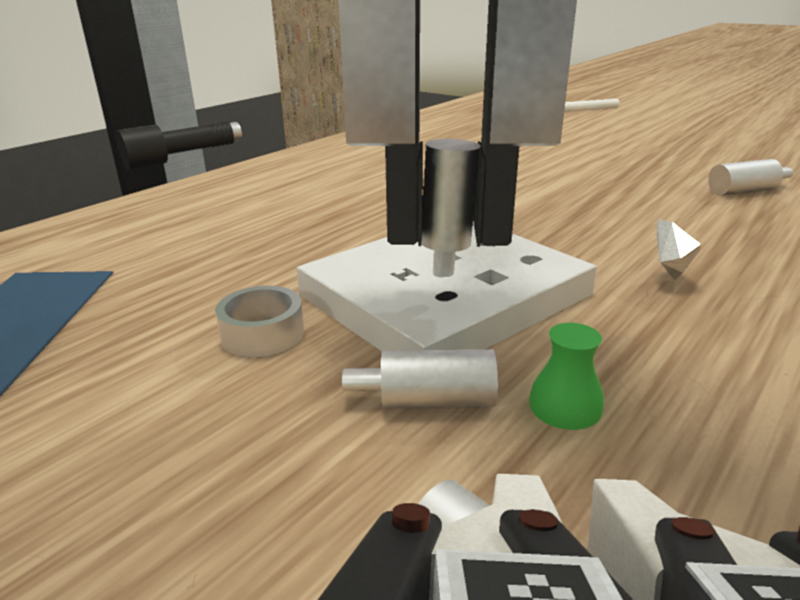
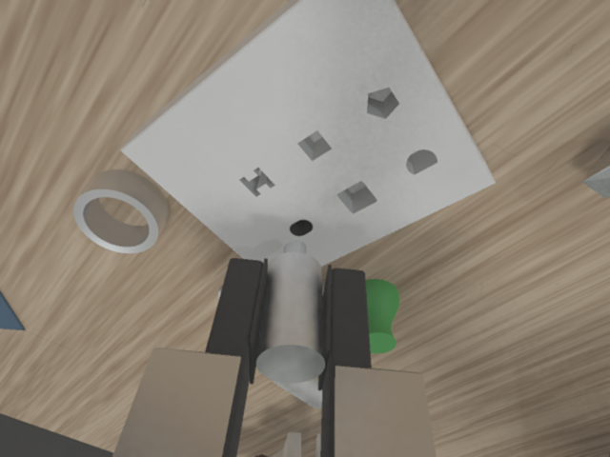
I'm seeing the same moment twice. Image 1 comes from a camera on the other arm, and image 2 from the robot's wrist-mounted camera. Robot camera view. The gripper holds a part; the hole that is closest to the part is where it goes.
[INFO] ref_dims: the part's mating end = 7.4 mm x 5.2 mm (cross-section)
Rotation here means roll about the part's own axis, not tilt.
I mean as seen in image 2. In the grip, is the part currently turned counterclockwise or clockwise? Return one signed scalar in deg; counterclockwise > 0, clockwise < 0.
17
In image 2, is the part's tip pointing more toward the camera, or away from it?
Away
